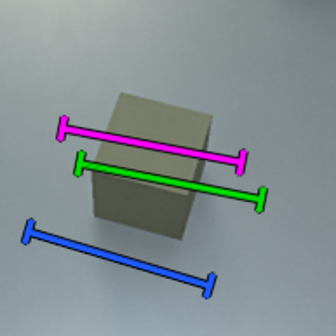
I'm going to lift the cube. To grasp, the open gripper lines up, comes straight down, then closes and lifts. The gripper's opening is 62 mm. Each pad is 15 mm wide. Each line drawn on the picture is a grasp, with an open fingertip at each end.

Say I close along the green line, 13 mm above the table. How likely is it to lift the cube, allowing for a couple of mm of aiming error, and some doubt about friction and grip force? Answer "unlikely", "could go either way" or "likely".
likely
